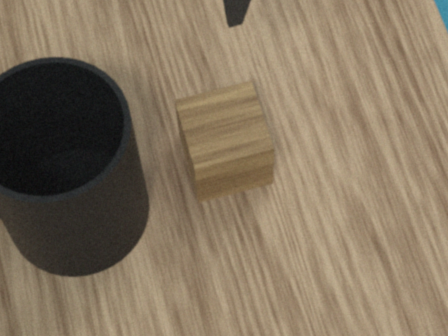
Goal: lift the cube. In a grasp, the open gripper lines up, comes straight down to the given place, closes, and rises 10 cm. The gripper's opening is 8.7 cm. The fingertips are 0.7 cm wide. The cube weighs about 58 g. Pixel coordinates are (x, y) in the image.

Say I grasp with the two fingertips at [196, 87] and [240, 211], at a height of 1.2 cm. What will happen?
It's held firmly, and lifts cleanly.
